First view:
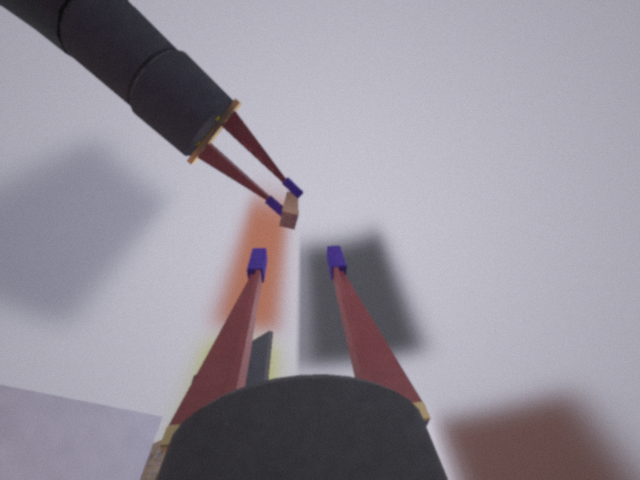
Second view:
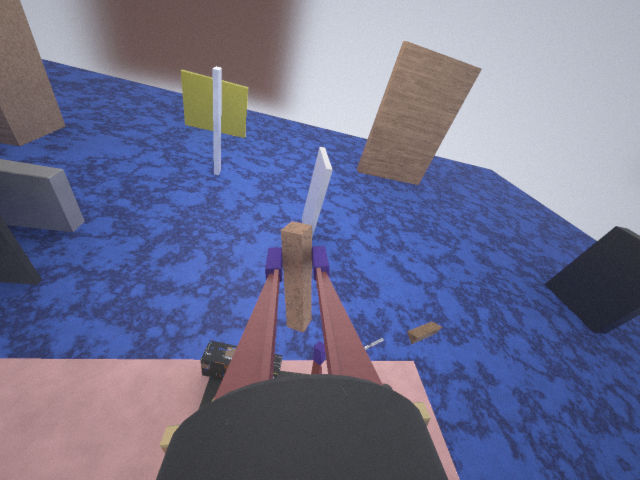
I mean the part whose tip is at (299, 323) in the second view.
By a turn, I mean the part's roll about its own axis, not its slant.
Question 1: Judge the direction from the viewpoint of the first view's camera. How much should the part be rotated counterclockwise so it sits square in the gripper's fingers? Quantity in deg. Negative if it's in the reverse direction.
-28
